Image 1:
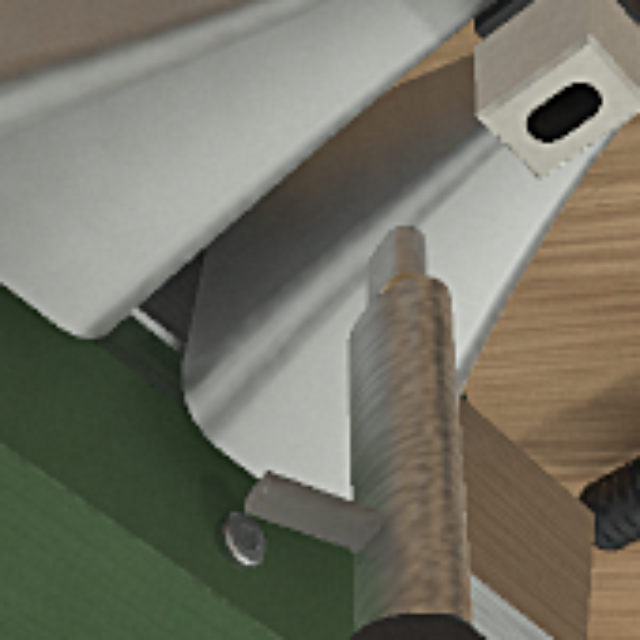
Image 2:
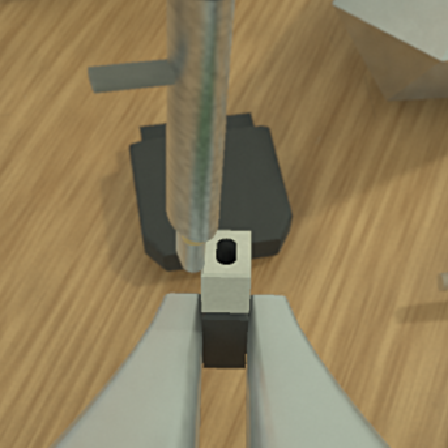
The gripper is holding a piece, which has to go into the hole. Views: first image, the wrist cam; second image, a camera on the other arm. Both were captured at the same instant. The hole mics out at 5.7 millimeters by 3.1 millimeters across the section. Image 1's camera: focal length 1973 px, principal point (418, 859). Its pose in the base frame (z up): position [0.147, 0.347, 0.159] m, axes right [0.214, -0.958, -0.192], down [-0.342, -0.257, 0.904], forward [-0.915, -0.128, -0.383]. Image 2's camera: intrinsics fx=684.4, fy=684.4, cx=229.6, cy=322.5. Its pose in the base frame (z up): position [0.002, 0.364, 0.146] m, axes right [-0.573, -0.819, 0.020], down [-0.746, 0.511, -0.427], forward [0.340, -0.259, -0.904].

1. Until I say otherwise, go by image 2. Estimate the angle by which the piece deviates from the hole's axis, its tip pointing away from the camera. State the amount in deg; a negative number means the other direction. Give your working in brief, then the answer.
If it were straight, the piece would be seen about 45° from end-on
It's seen about 46° from end-on
Its back end leans 46 - 45 = 1° farther from the camera, so its tip points closer to the camera
So: -1
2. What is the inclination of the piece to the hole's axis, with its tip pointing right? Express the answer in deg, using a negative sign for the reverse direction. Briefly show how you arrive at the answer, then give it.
Tip at (190, 257)
30 mm back along its center line: (199, 19)
If it were straight, that would be at (181, 20)
The difference has a component of 17.5 px right
At about 11.08 px/mm, that's 17.5 / 11.08 = 1.6 mm
Its back end leans asin(1.6 / 30) = 3° that way, so its tip points left
So: -3
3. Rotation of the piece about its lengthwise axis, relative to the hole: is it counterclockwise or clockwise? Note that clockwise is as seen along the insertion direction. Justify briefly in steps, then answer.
Across its tip, its midline runs from (179, 259) to (201, 256)
Matched to the hole, that would run from (179, 257) to (201, 258)
So it's rolled about 19° counterclockwise
So: counterclockwise
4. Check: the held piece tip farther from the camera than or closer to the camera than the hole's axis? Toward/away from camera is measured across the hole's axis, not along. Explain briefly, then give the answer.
Image 2: tip at (190, 257), hole at (226, 251)
Image 1: tip at (395, 253), hole at (563, 113)
Let g be the gap along the axis, d the offset away from image 2's camera, and s the offset to the right in image 2
s ≈ -4.8 mm
In image 2 it looks -0.9 mm out along the axis: 0.72 g + 0.7 d + 0.02 s = -0.9
In image 1 it looks 7.8 mm out along the axis: 0.6 g - 0.47 d + 0.65 s = 7.8
Solving: g = 9.6 mm, d = -11.0 mm
So: closer
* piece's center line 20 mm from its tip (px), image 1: (405, 480)
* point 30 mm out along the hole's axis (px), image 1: (582, 433)
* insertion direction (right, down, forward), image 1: [0.00, -0.84, 0.54]
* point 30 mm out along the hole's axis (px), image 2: (230, 57)
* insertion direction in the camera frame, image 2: [-0.02, 0.64, 0.77]
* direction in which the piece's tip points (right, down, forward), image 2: [-0.07, 0.65, 0.76]
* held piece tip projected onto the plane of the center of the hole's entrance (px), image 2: (192, 308)
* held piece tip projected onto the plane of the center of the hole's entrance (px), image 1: (396, 160)
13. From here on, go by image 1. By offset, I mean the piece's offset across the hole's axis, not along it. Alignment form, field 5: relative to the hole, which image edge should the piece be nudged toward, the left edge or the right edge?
Right edge
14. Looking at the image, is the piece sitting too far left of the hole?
Yes
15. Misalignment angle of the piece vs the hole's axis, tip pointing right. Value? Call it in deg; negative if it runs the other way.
-2
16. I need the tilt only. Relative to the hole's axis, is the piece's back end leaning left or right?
right
